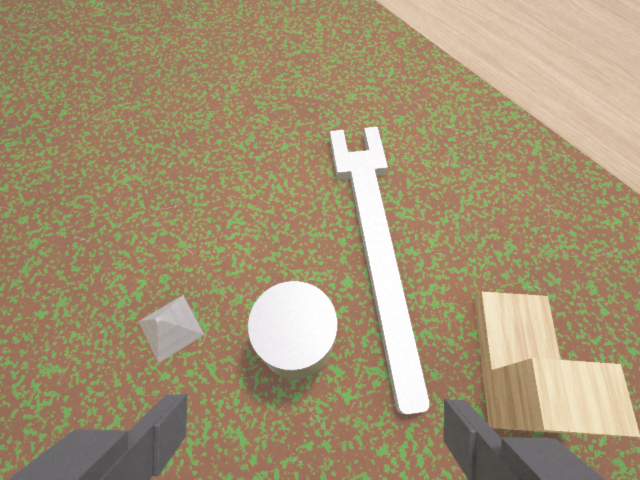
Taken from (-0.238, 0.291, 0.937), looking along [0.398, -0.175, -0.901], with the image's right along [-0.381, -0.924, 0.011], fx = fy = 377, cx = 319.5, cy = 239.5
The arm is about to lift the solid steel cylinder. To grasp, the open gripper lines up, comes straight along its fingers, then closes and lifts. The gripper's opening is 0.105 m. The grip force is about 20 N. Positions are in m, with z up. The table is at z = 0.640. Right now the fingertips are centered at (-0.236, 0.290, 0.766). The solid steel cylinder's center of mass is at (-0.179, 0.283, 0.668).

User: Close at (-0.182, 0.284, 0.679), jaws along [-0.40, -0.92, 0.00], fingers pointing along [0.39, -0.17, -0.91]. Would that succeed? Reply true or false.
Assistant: true
